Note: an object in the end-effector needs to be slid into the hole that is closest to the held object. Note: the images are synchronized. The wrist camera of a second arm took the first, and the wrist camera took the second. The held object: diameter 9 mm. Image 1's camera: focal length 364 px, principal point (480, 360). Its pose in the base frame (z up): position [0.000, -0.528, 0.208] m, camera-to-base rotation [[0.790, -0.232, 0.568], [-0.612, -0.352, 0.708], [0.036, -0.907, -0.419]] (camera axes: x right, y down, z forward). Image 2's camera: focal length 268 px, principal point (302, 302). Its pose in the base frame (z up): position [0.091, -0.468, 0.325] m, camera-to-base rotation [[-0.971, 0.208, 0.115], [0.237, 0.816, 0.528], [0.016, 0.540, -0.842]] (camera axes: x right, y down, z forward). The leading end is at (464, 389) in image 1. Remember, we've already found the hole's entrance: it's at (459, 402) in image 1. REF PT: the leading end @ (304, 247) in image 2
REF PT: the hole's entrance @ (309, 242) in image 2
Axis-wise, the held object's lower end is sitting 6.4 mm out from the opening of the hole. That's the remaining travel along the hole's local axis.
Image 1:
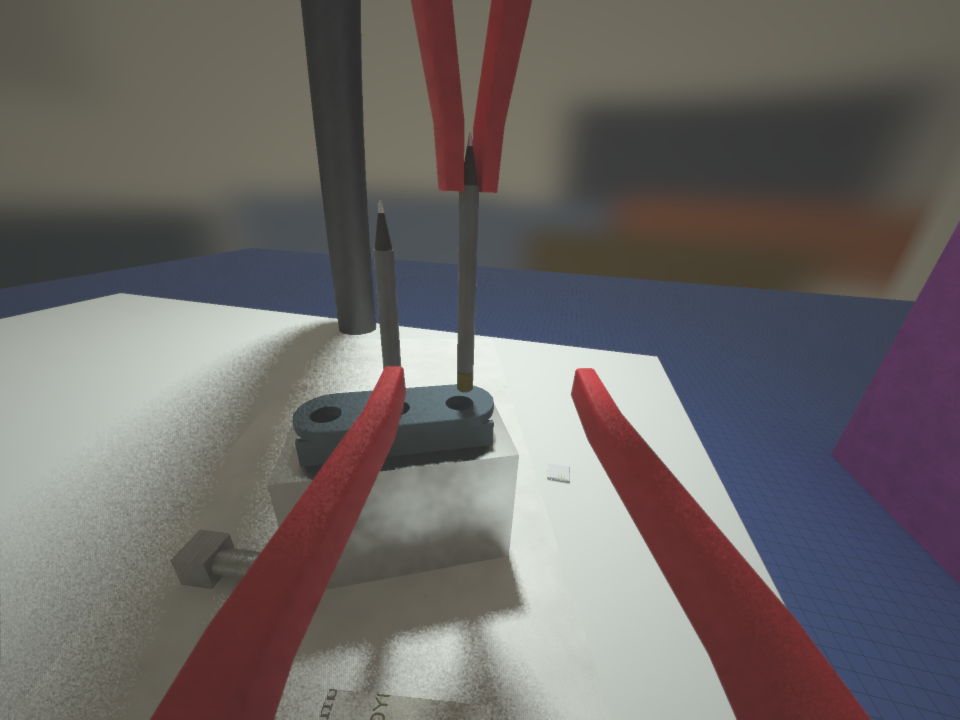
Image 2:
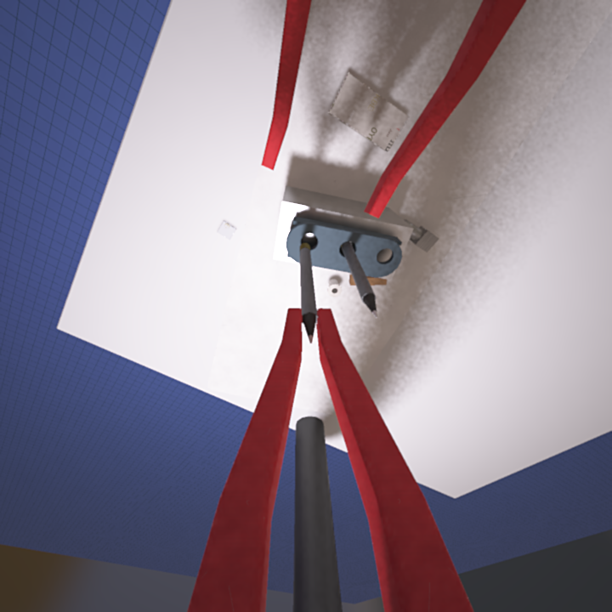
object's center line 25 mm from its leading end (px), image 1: (465, 348)
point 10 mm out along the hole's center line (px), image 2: (309, 246)

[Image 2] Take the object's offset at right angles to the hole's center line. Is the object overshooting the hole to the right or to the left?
left

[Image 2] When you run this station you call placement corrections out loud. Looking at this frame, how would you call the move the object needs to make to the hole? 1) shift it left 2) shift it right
2
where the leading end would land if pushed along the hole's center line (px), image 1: (464, 399)
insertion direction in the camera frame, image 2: [-0.02, -0.54, 0.84]

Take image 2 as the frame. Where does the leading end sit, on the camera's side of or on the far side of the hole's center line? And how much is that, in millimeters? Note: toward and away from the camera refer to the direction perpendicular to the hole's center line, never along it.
2 mm to the far side

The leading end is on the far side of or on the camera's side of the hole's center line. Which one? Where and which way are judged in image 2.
far side
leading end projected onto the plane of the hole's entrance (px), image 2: (304, 244)
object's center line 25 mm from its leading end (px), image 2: (305, 259)

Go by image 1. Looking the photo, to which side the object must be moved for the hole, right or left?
Left

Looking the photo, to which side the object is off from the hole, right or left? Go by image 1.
Right
